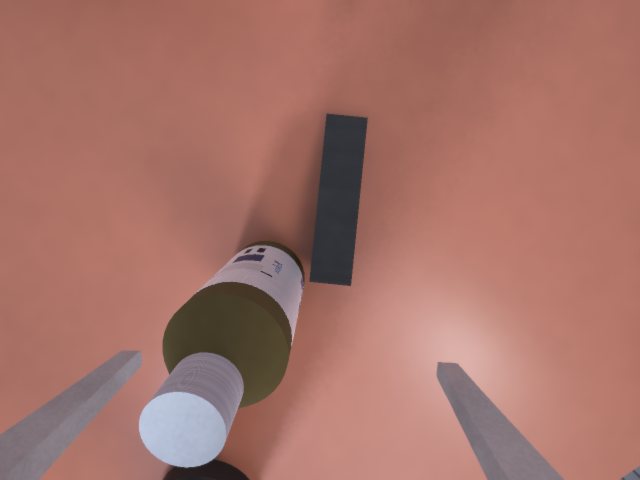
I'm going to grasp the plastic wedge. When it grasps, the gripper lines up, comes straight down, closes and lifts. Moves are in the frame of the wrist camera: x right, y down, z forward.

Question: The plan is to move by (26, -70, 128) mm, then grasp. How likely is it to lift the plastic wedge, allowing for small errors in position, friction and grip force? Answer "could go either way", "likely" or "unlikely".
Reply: could go either way

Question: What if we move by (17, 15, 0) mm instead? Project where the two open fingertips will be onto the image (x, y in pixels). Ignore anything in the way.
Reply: (198, 406) and (494, 418)
